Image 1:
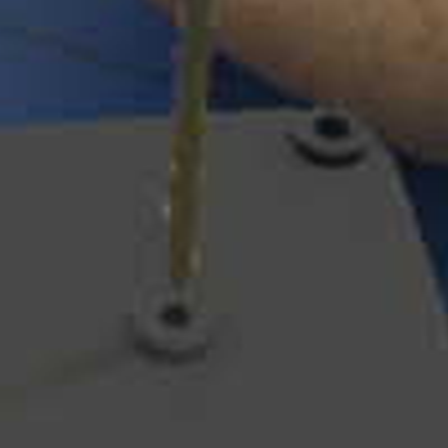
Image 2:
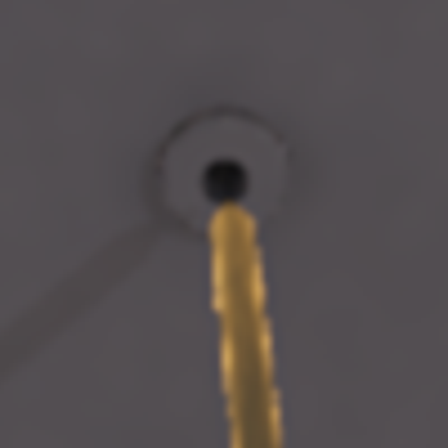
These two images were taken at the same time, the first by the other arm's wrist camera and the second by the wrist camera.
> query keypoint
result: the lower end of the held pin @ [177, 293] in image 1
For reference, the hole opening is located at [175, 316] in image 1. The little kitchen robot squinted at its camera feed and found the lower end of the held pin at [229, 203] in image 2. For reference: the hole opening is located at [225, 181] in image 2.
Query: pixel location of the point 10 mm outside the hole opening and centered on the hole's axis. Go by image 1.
[181, 226]
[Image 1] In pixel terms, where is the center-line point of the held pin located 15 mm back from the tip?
[187, 153]
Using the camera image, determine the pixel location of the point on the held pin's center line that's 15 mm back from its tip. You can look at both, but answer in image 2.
[242, 323]
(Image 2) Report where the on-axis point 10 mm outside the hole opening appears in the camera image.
[234, 258]
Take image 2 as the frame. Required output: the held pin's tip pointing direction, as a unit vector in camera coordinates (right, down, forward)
[-0.04, -0.47, 0.88]
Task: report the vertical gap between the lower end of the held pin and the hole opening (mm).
2.7
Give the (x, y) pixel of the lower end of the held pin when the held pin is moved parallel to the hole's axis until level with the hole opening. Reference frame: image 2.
[226, 183]
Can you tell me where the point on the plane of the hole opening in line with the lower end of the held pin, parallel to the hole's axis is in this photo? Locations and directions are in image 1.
[176, 317]
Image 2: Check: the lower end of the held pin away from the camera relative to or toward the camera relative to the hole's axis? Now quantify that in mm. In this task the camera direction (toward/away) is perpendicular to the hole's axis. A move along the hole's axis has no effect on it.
0.1 mm away
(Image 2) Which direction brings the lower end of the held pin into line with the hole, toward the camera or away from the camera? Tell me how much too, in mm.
0.1 mm toward
